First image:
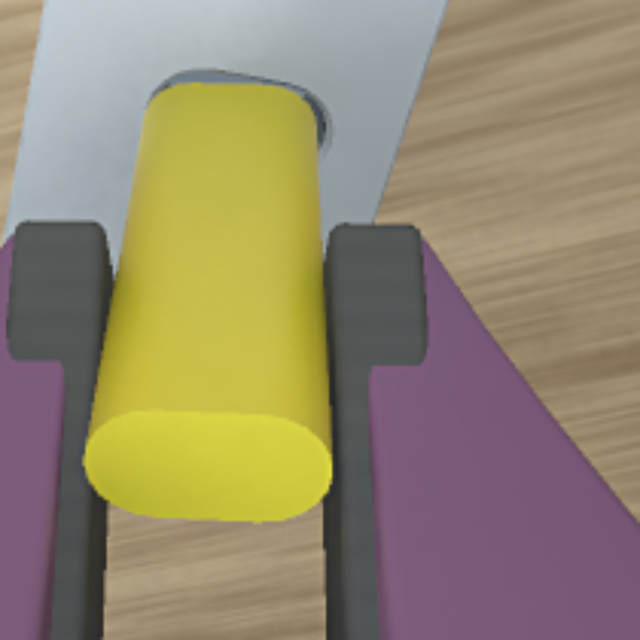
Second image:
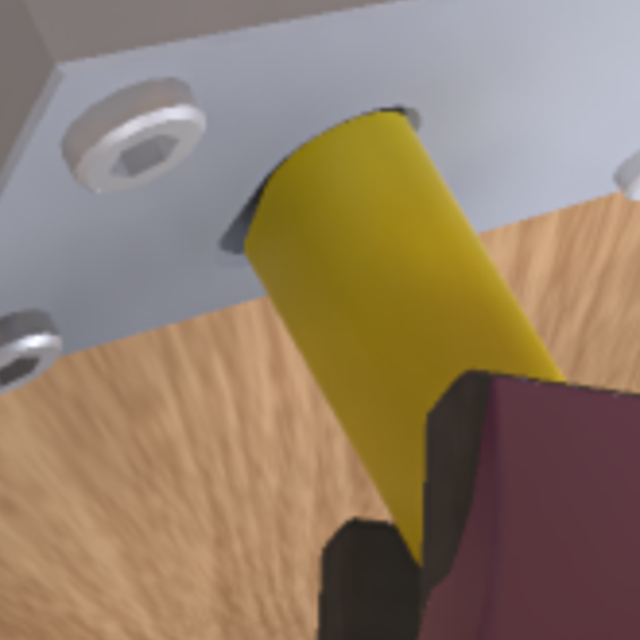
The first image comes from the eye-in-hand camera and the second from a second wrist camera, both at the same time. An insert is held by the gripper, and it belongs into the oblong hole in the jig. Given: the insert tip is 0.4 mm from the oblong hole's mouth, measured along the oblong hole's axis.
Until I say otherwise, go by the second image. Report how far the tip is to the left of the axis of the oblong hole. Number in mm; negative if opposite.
-0.5

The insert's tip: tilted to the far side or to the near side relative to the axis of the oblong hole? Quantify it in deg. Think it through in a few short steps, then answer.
Tip at (324, 189)
10 mm back along its center line: (409, 336)
If it were straight, that would be at (408, 338)
The difference has a component of 1.7 px to the near side
At about 4.4 px/mm, that's 1.7 / 4.4 = 0.4 mm
Its rear end leans asin(0.4 / 10) = 2° that way, so its tip points to the far side
=> far side, 2°

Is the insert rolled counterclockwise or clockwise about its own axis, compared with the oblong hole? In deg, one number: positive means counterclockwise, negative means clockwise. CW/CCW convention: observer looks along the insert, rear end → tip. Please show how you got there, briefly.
Across its tip, its midline runs from (255, 214) to (391, 166)
Matched to the oblong hole, that would run from (259, 205) to (385, 174)
So it's rolled about 12° counterclockwise
=> +12

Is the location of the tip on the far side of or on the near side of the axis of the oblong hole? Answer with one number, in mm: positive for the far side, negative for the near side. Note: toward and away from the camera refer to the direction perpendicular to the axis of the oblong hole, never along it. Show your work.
The second image: tip at (324, 189), oblong hole at (315, 190)
The first image: tip at (229, 128), oblong hole at (238, 127)
Let g be the gap along the axis, d the offset away from the second image's camera, and s the offset to the right in the second image
s ≈ 0.5 mm
In the second image it looks 0.2 mm out along the axis: 0.94 g + 0.33 d = 0.2
In the first image it looks -0.8 mm across the axis (right is positive): 0.91 d - 0.41 s = -0.8
Solving: g = 0.4 mm, d = -0.7 mm
=> -0.7
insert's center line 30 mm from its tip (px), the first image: (214, 364)
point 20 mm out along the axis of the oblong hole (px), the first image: (241, 267)
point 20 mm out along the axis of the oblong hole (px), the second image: (487, 493)
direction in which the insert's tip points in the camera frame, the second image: [-0.49, -0.81, 0.32]
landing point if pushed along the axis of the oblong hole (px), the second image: (320, 183)
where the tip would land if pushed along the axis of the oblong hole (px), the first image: (229, 126)
